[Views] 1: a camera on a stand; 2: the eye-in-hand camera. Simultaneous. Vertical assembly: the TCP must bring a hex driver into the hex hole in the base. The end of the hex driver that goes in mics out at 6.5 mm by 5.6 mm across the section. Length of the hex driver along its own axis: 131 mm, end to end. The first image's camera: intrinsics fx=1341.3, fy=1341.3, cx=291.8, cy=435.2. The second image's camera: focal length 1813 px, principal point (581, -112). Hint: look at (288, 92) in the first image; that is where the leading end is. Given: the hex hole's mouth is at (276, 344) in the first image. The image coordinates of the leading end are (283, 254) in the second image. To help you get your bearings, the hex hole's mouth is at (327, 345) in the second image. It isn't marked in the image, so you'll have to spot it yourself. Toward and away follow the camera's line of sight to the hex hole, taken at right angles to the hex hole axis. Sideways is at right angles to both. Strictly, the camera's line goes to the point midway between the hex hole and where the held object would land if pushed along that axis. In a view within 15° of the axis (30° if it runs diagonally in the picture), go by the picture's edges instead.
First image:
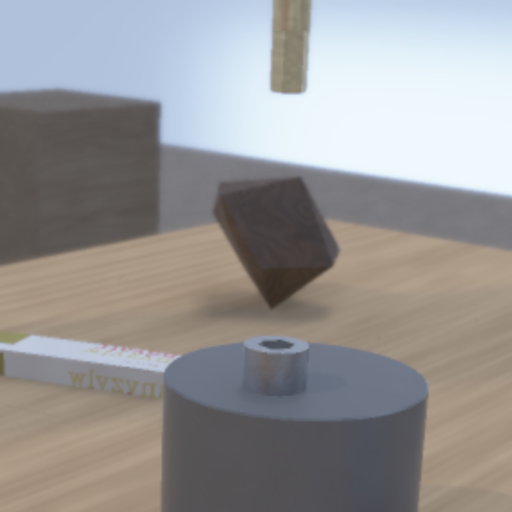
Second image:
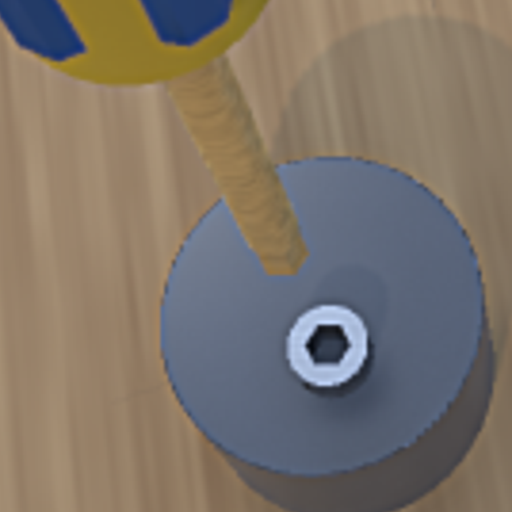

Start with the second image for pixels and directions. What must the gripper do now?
It's lined up and straight, so slide it straight in.
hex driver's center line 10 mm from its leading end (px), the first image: (291, 30)
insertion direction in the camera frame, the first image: [-0.05, 0.94, 0.33]
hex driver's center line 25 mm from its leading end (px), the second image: (252, 188)
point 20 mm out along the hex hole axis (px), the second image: (309, 307)
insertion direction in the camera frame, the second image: [0.00, 0.48, 0.88]
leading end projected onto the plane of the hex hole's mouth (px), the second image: (327, 345)
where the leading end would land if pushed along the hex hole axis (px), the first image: (276, 344)
